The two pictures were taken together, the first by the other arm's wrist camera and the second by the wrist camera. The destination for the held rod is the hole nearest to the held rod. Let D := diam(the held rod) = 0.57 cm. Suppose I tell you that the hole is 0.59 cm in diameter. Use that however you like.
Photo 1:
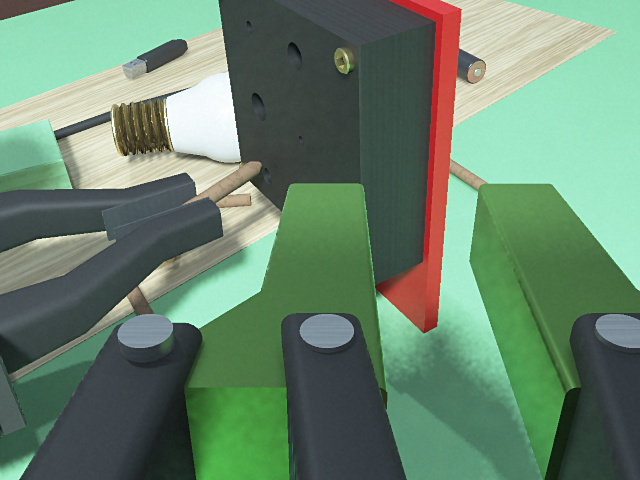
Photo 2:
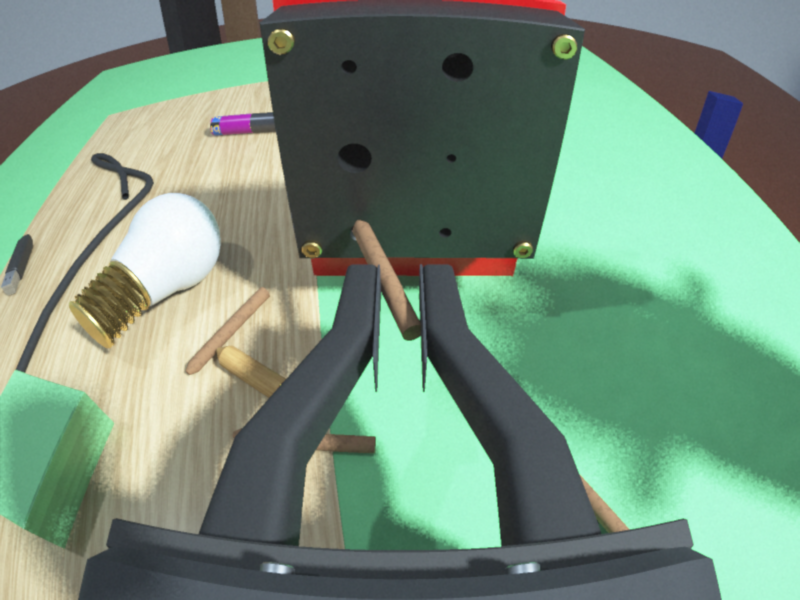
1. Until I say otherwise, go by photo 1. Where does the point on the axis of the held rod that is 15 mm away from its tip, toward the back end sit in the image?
(231, 183)
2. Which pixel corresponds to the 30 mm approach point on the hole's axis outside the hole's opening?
(191, 204)
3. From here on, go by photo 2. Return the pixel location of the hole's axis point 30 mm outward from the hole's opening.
(353, 300)
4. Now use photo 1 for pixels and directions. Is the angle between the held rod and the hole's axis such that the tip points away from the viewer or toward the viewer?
away
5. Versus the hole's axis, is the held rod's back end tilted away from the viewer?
no
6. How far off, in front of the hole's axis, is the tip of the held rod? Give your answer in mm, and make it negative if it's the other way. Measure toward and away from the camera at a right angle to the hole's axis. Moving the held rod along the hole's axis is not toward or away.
3
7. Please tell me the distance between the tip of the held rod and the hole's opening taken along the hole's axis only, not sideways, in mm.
2 mm
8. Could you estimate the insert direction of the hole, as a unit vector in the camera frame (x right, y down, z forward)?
[0.84, -0.37, 0.39]
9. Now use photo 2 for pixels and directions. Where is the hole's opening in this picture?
(359, 232)
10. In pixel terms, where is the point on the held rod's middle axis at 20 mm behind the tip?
(377, 262)
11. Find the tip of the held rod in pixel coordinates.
(358, 223)
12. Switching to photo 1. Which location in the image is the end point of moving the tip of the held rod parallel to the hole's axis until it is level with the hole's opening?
(265, 162)
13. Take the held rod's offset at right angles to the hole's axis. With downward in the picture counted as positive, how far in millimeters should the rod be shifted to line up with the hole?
+5 mm
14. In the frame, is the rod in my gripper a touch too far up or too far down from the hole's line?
up
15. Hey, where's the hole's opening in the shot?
(266, 175)
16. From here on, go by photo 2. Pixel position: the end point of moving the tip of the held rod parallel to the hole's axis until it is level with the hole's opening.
(358, 219)
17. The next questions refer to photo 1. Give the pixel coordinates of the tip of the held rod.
(259, 164)
